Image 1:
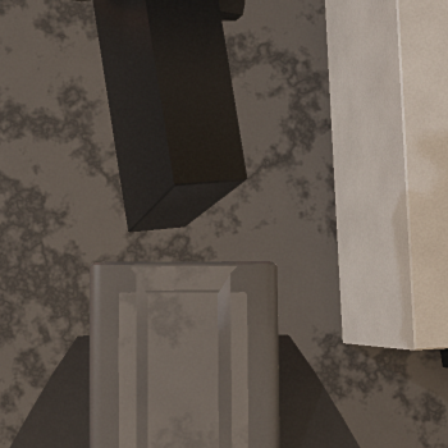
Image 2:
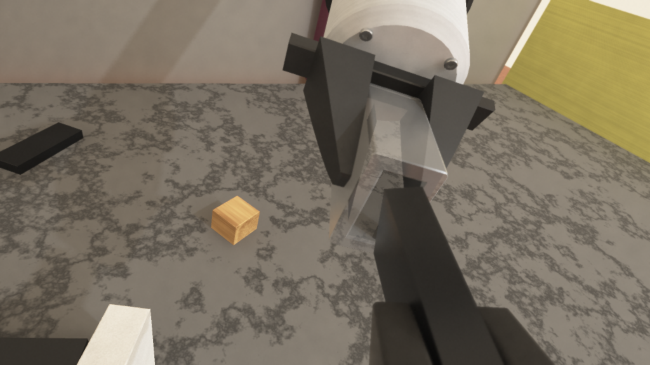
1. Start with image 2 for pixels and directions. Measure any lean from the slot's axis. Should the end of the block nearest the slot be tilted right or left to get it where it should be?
right
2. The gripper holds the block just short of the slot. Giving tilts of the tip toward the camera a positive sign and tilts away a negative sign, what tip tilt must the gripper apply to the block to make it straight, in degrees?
-4°
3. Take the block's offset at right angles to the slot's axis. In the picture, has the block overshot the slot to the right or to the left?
It has overshot to the right.
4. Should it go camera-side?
No.
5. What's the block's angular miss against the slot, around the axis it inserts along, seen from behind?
17 degrees counterclockwise
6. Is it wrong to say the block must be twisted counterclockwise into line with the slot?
Yes
